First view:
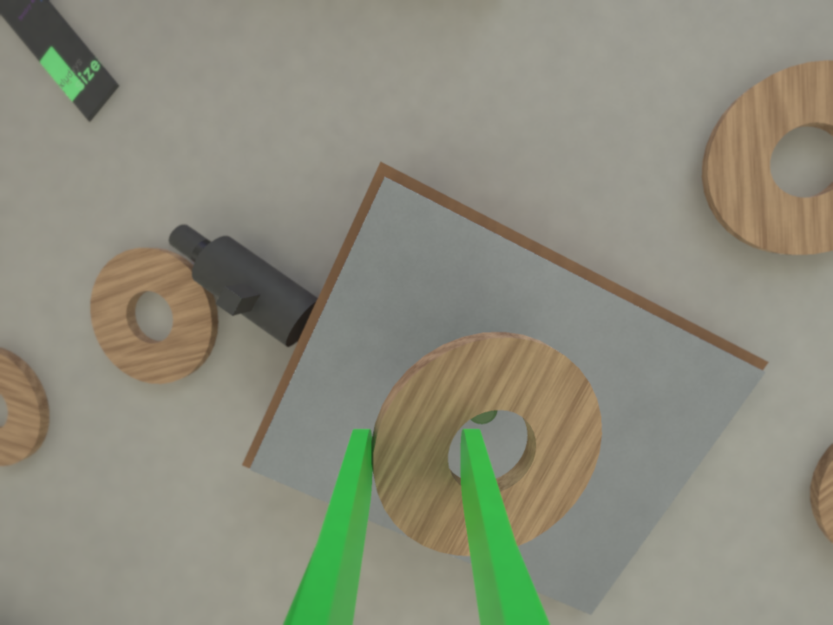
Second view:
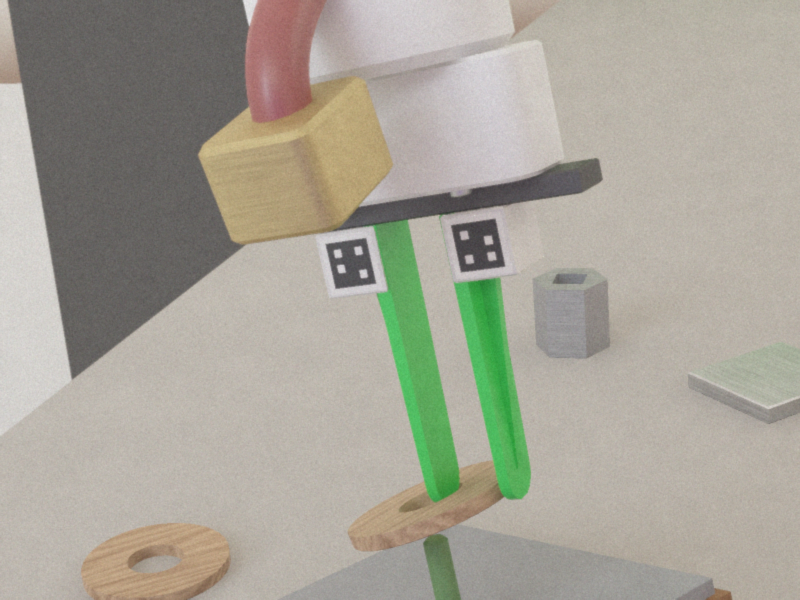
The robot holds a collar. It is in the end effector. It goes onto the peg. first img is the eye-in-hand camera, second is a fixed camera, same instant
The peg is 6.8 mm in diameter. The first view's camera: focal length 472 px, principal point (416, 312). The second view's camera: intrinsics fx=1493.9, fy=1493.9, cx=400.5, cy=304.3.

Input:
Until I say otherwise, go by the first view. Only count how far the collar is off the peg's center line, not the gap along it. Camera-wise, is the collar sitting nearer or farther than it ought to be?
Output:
farther
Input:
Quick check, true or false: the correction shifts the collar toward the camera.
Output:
True
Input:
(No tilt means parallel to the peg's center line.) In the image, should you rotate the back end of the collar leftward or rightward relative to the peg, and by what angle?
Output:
Leftward, 11.1°
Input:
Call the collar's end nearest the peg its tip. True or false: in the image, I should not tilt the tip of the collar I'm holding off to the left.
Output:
True
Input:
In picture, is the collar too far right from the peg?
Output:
No
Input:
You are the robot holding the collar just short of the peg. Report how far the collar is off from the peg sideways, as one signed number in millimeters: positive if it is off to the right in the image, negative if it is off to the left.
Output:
-1.2 mm
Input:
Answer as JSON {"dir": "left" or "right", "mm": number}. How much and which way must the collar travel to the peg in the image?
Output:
{"dir": "right", "mm": 1.2}
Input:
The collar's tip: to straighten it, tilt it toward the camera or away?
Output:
Away, by 3.5°.
